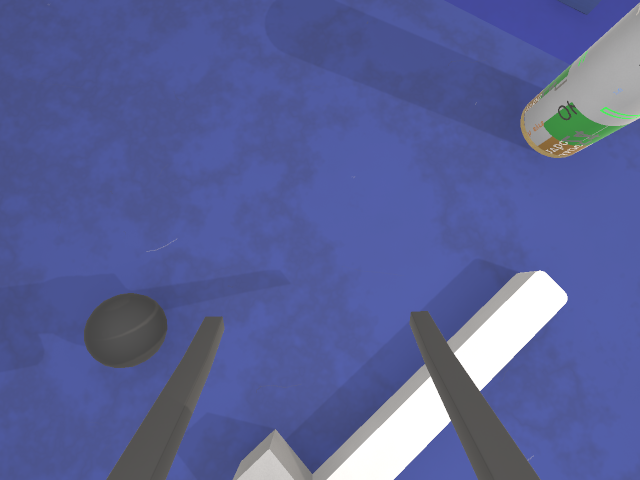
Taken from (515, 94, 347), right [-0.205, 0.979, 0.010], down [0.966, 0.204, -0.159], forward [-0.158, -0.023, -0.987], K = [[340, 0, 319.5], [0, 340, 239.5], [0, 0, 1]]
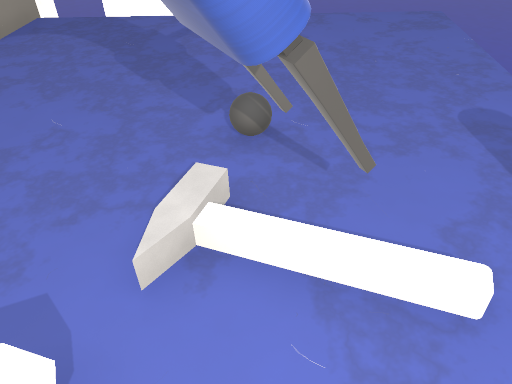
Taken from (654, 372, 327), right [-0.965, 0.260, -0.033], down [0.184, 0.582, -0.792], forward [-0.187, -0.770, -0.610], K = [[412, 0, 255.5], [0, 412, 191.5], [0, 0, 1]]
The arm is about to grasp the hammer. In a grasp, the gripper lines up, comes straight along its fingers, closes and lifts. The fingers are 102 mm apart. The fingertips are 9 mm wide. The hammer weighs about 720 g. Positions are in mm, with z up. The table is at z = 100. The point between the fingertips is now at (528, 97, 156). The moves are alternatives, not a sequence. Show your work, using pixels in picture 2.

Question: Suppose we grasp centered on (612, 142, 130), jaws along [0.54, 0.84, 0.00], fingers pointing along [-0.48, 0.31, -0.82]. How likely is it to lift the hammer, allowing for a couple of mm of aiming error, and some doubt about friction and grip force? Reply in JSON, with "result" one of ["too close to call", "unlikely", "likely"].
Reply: Open fingertips: (211, 261) and (258, 173)
Their height above the table: 30 mm
Way in: clear.
Between the pads: nothing. They close 5 mm short of it.
Answer: {"result": "unlikely"}

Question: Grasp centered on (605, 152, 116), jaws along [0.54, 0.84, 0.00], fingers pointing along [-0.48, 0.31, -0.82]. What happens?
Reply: Open fingertips: (227, 284) and (270, 192)
Their height above the table: 16 mm
Way in: clear.
The fingers overlap it by 12 mm from their tips.
Width at the pads: 27 mm
Once gripped, the pads press on it about 5° from head-on.
Weight: about 720 g
Center of mass: (200, 216)
That's more twist than the pads can resist.
Answer: It swings in the fingers, since they grip too far from its center of mass.
